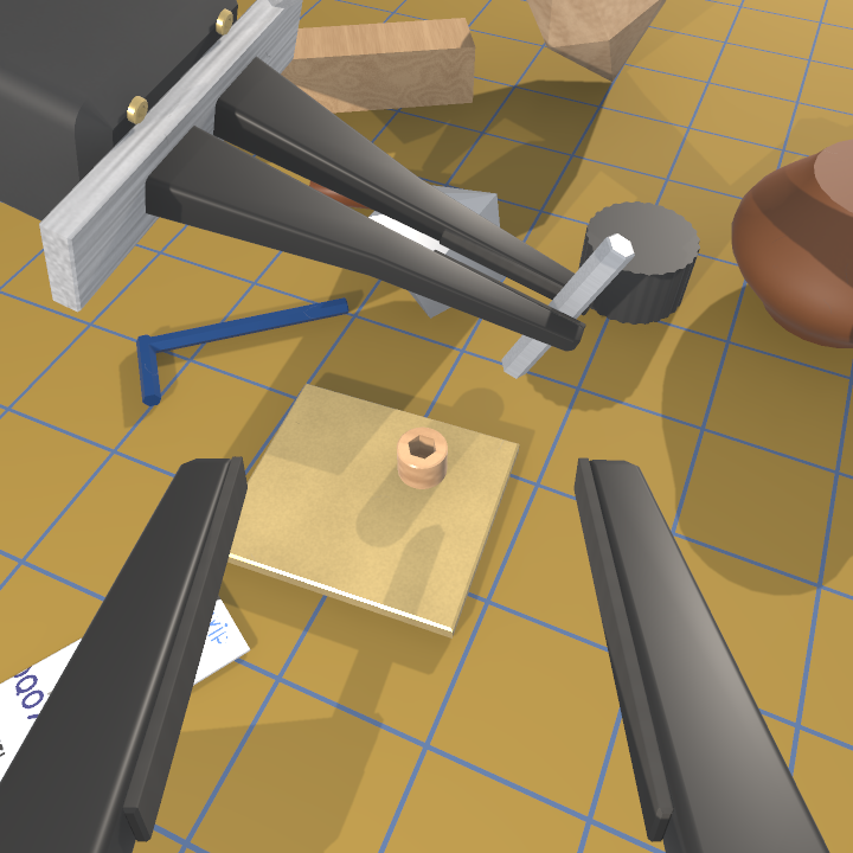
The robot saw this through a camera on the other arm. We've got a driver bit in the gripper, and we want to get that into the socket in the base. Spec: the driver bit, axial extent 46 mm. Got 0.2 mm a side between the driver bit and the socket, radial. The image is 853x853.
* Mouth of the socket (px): (422, 446)
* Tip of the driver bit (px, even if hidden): (512, 367)
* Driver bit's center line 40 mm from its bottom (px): (605, 263)
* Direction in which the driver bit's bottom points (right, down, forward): [-0.40, 0.48, 0.78]
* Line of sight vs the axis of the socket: 36°
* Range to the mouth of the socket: 19.4 cm
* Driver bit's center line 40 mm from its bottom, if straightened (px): (529, 238)
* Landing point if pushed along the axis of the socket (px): (509, 395)

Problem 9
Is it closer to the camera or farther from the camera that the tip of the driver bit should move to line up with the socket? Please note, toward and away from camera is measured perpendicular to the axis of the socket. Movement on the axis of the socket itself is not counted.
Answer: Closer

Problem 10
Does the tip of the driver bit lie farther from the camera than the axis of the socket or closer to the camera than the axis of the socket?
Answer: Farther

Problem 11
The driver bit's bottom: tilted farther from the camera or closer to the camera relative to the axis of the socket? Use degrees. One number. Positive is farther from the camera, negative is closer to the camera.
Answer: 4

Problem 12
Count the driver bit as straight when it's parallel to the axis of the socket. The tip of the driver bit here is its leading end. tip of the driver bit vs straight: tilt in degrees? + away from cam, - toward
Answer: +4°

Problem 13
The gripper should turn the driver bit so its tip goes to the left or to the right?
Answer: So the tip goes to the right.

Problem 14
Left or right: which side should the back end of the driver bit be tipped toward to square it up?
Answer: Left
